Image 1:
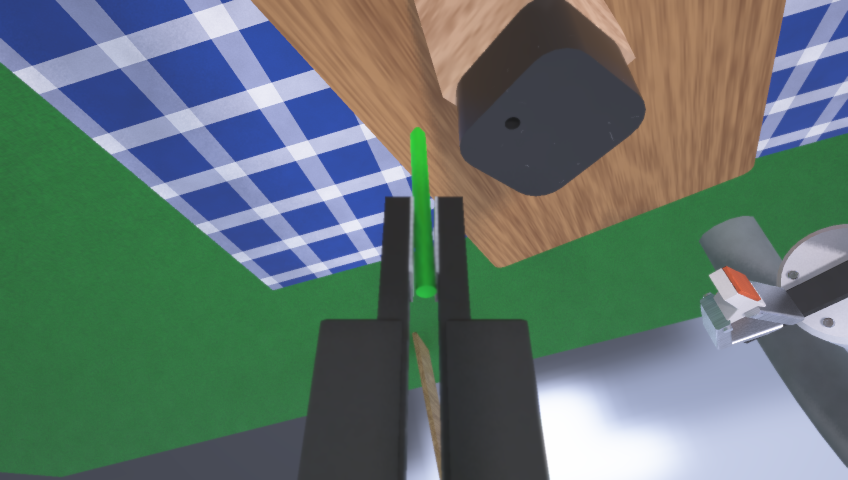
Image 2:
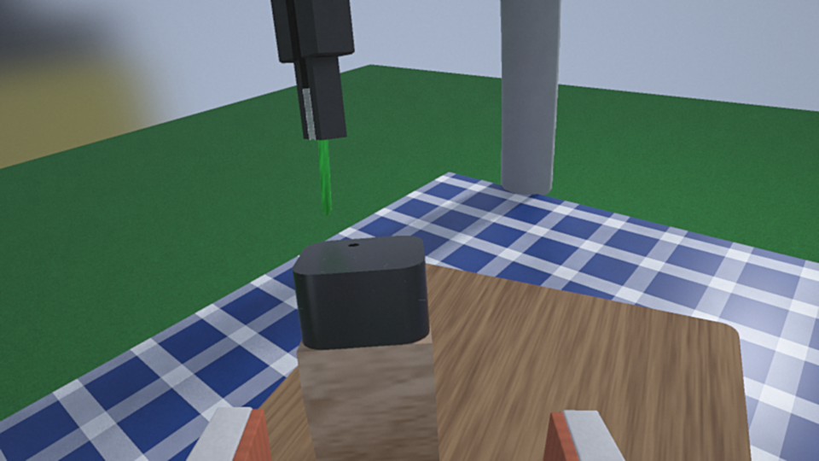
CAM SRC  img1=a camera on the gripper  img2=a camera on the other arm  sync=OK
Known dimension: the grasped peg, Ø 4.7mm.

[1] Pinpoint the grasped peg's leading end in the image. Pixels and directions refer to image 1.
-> (417, 130)

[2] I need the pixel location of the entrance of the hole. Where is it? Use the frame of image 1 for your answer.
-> (512, 123)

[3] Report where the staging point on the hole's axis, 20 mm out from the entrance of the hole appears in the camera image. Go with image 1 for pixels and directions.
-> (520, 165)

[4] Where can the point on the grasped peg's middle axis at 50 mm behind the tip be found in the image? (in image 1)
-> (424, 254)

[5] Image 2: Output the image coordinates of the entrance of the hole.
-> (353, 245)

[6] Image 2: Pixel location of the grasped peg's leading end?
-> (327, 214)

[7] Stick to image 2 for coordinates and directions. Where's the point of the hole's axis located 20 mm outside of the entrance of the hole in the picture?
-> (349, 200)

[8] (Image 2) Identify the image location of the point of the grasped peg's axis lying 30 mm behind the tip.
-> (323, 153)

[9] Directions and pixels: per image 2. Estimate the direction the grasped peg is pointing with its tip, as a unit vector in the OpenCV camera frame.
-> [0.01, 0.96, 0.27]

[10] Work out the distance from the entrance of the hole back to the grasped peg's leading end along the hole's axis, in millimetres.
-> 8.2 mm

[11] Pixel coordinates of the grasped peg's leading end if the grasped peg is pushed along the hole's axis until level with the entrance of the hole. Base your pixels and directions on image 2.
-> (328, 231)

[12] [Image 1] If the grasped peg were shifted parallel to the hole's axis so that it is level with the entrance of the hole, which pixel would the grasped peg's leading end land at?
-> (417, 113)

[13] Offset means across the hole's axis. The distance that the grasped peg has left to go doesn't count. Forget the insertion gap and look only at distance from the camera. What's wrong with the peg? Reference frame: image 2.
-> Too far from the camera.

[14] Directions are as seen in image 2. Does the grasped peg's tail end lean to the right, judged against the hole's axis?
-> yes

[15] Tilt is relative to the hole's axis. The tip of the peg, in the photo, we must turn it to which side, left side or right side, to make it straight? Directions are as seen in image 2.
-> right

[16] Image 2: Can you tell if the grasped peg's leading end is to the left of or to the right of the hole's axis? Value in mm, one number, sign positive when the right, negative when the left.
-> -10.6

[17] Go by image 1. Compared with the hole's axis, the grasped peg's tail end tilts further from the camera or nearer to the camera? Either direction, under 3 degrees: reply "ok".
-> ok

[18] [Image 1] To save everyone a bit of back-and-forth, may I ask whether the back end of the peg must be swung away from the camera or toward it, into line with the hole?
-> Away
